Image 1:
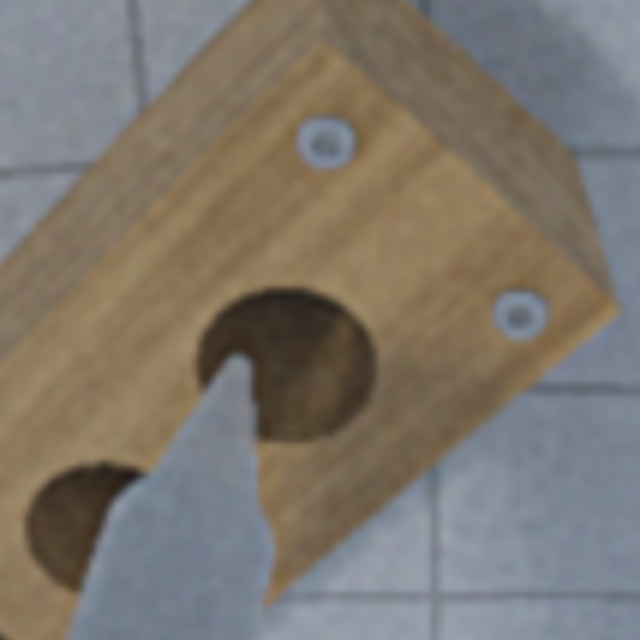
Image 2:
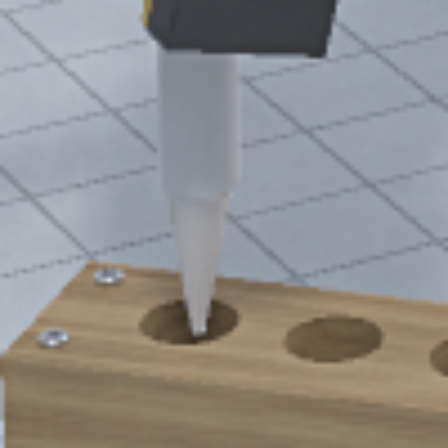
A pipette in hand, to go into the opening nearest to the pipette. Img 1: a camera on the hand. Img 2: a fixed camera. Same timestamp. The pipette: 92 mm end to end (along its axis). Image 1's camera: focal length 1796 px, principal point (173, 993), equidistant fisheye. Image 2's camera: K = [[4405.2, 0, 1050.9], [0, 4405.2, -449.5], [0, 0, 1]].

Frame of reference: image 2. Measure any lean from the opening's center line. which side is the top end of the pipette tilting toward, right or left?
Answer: right
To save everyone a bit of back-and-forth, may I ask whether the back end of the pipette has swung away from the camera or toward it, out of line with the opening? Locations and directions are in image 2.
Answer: Toward
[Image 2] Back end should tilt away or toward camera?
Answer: away
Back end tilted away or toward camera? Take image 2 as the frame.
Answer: toward
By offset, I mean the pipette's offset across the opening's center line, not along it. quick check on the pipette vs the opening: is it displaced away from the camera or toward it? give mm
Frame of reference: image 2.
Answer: toward the camera, 3 mm
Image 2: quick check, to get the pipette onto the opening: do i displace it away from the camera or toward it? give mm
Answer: away from the camera, 3 mm
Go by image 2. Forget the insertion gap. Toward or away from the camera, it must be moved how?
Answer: Away from the camera
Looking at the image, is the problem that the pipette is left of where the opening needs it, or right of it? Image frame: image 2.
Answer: It's right of it.
